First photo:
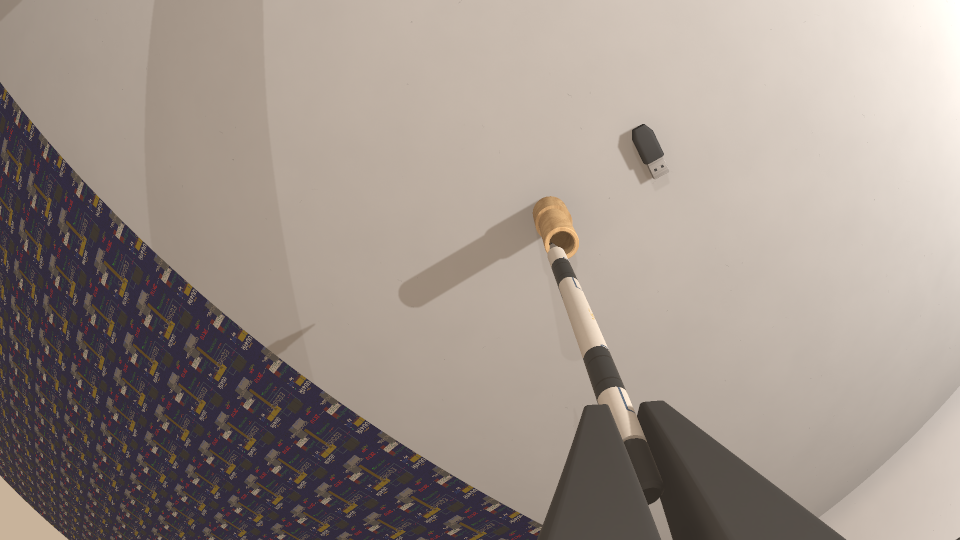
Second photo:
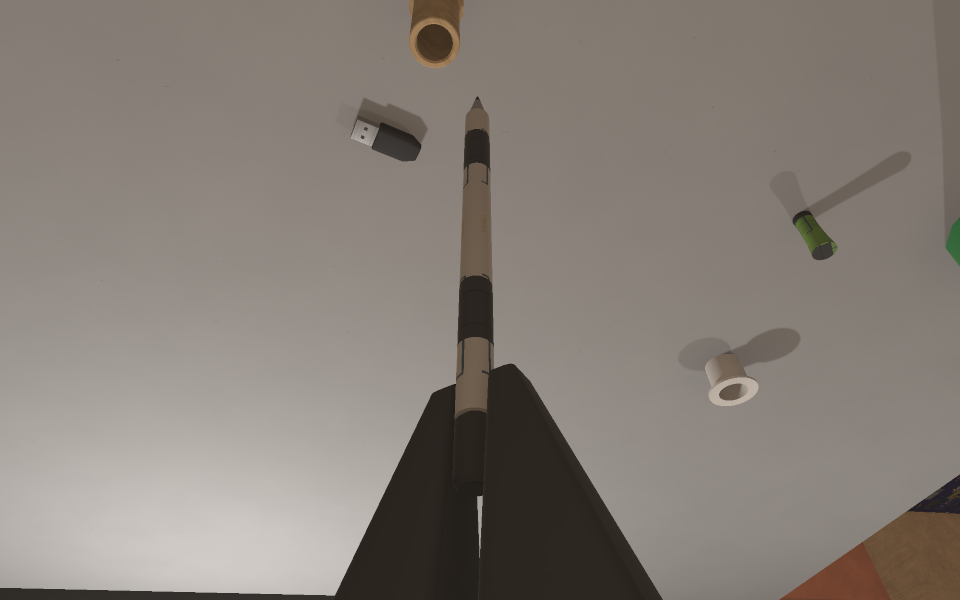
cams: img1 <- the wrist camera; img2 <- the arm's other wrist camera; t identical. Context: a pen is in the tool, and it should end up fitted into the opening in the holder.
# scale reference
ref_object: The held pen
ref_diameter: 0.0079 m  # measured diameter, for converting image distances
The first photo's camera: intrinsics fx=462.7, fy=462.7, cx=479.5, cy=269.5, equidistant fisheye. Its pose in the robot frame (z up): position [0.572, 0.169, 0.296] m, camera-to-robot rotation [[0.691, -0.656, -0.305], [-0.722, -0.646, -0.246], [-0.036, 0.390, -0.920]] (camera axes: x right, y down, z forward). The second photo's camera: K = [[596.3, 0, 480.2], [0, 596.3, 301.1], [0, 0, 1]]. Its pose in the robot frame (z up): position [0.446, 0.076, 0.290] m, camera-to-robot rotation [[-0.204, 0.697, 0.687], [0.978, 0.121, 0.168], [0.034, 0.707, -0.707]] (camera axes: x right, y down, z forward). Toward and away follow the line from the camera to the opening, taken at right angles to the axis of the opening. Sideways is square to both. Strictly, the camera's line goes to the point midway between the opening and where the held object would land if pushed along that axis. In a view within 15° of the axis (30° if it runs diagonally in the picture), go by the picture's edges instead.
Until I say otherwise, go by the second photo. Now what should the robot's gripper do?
Move the pen 15 mm to the left and 5 mm toward the viewer. Then slide it straight in.
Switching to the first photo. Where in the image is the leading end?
[551, 243]
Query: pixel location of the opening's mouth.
[561, 244]
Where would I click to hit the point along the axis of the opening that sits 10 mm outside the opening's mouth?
[564, 250]
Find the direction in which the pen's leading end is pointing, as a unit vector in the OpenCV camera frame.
[0.00, -0.40, 0.92]
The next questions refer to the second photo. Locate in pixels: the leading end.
[477, 97]
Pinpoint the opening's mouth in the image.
[434, 43]
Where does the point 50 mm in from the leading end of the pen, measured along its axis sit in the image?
[476, 180]
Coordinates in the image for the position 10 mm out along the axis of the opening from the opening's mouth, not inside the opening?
[433, 54]
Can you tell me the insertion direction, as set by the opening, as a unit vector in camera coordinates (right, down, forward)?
[-0.03, -0.71, 0.71]
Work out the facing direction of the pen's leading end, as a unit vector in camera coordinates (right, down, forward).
[0.00, -0.72, 0.70]
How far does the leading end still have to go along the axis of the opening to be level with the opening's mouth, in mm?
34 mm
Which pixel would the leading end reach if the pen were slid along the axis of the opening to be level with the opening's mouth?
[474, 56]
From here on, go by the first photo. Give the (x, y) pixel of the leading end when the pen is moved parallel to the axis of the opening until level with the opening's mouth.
[544, 221]
